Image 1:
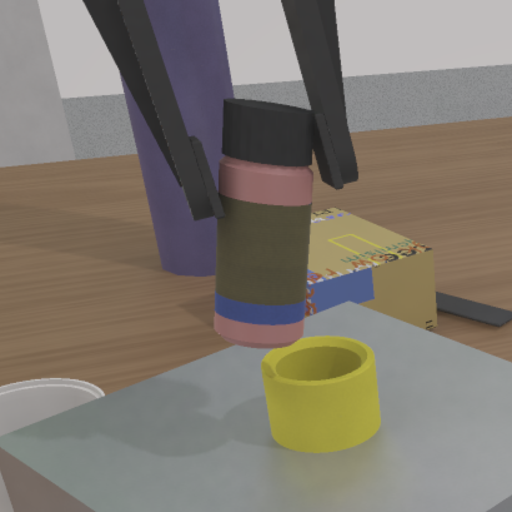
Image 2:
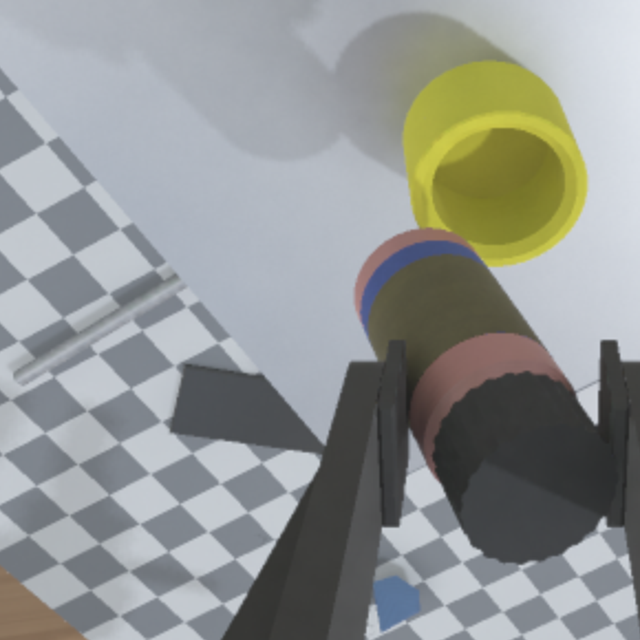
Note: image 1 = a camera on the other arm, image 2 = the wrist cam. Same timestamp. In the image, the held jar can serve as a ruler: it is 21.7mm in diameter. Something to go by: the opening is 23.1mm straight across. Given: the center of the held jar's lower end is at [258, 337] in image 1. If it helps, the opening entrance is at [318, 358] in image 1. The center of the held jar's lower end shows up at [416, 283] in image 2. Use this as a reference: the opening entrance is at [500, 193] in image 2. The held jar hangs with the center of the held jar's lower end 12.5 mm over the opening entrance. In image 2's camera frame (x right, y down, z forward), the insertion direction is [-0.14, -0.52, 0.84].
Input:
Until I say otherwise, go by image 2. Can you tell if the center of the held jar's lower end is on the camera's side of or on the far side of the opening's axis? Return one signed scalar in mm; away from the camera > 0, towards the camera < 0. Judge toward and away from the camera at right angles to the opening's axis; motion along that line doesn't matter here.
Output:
6.2

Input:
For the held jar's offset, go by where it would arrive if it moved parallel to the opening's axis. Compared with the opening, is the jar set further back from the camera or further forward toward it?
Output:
Further back

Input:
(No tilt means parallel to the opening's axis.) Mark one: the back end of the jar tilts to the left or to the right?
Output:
right

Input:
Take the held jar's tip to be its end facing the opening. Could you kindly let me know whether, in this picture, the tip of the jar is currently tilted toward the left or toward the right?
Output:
The tip is tilted toward the left.

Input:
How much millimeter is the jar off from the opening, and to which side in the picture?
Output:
16.5 mm to the left

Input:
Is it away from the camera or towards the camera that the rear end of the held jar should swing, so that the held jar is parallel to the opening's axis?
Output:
Away

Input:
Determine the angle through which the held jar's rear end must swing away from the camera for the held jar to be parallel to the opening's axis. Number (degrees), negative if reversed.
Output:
4
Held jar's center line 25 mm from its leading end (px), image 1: [263, 240]
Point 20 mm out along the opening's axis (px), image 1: [309, 289]
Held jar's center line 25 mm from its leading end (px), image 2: [462, 362]
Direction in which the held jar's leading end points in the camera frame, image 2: [-0.33, -0.41, 0.85]
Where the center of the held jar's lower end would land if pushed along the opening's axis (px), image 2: [411, 242]
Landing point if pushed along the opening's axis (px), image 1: [266, 381]
